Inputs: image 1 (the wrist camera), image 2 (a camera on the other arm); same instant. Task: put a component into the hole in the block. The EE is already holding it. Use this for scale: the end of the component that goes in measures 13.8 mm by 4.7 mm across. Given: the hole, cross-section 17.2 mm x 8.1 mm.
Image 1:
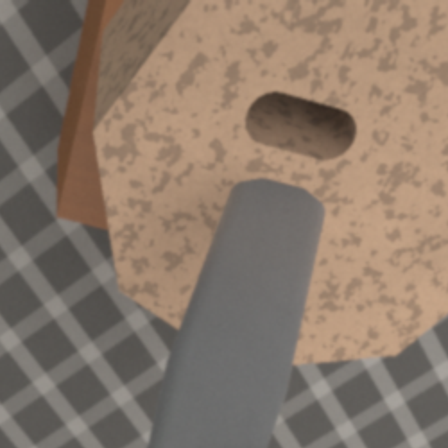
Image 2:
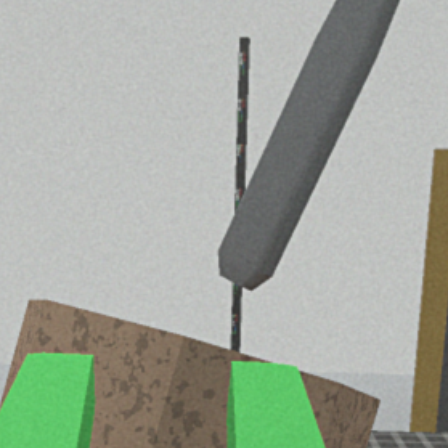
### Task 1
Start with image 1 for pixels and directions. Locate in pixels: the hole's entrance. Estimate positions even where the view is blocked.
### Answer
[301, 126]

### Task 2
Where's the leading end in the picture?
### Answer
[280, 191]

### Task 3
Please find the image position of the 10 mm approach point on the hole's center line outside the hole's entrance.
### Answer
[307, 159]

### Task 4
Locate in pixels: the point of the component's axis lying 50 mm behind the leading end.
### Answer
[218, 404]

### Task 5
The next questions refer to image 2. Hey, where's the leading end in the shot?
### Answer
[235, 283]

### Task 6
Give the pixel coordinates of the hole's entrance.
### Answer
[190, 343]

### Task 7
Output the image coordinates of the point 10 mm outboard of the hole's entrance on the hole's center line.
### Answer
[205, 292]

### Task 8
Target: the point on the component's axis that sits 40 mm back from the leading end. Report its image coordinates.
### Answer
[331, 77]

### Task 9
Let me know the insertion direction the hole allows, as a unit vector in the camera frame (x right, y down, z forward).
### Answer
[-0.28, 0.96, 0.05]

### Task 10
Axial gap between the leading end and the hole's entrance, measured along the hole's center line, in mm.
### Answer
13 mm

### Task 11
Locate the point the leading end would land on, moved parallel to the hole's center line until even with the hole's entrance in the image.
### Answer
[215, 350]

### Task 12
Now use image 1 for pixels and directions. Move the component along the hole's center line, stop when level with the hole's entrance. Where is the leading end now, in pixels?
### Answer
[273, 147]

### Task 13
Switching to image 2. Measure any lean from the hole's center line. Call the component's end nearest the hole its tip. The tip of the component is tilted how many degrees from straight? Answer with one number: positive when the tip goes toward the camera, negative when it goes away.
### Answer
-9.6°

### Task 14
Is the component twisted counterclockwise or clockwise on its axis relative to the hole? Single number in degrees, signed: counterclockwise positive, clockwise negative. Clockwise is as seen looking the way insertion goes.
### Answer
6.9

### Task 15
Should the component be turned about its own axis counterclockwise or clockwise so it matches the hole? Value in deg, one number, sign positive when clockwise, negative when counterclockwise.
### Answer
6.9

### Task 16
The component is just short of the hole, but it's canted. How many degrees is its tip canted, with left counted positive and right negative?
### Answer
+9.0°

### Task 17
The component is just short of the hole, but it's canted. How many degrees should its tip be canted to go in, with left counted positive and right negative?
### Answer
-9.0°

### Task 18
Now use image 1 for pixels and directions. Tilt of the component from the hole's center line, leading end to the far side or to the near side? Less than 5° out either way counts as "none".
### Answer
far side

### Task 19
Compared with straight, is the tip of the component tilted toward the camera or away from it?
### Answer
The tip is tilted 6.4° away from the camera.

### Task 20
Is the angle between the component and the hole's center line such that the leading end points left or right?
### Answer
right

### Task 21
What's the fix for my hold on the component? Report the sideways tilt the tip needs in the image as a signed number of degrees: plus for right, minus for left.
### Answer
-11.4°
